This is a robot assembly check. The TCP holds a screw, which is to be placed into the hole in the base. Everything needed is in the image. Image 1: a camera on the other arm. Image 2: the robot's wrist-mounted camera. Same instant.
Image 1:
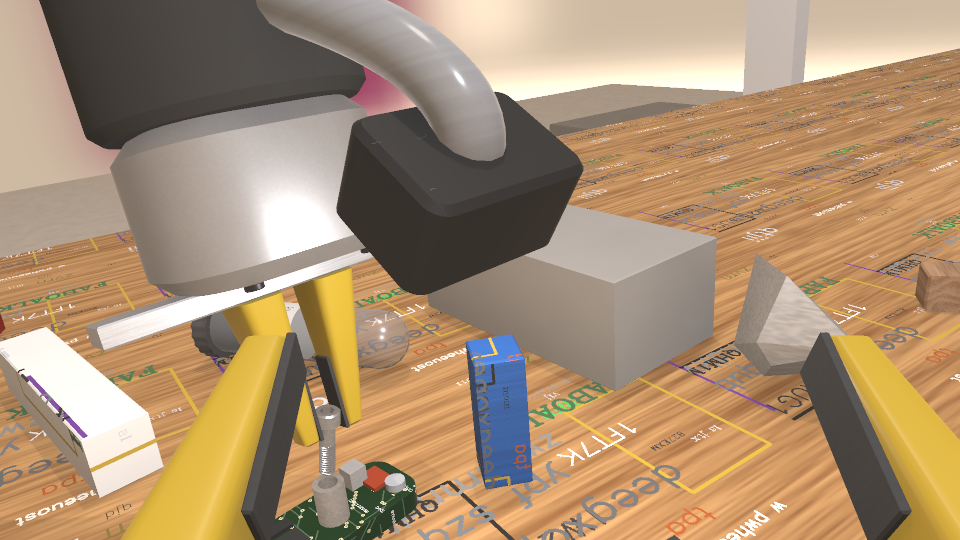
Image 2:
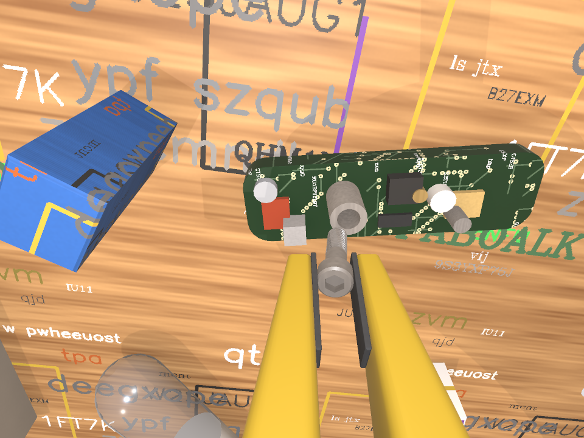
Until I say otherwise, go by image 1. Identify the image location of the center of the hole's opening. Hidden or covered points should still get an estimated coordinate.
(327, 482)
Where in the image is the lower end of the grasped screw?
(327, 470)
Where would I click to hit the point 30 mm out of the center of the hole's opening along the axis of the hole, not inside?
(311, 393)
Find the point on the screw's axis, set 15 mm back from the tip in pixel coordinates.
(327, 427)
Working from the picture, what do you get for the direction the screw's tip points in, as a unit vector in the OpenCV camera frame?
[-0.07, 0.94, 0.32]
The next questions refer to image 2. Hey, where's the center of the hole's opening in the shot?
(348, 219)
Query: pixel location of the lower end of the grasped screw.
(337, 235)
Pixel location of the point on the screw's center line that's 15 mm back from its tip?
(335, 268)
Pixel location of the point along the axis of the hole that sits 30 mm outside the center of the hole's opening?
(369, 304)
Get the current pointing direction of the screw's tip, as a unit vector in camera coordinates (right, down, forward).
[0.13, -0.44, 0.89]
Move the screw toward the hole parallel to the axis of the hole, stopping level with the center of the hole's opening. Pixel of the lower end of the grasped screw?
(337, 234)
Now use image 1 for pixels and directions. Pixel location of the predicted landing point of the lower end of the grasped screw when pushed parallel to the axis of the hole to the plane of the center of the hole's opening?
(327, 472)
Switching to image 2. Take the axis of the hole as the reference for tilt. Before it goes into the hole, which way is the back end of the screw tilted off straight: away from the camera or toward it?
The back end is tilted 6.1° toward the camera.
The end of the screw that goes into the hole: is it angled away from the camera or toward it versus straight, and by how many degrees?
Away from the camera, 6.1°
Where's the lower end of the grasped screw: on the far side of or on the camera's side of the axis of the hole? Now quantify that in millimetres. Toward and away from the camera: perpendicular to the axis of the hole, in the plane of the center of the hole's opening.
3.7 mm to the far side
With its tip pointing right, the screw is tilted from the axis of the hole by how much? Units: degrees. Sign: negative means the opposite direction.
6.3
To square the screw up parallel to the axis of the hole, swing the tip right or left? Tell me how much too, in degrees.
6.3° left
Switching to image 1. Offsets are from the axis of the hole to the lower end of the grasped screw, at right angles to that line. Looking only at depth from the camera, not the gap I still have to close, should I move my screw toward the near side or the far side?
Toward the near side.
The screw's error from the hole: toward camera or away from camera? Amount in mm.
Away from camera, 5.2 mm.
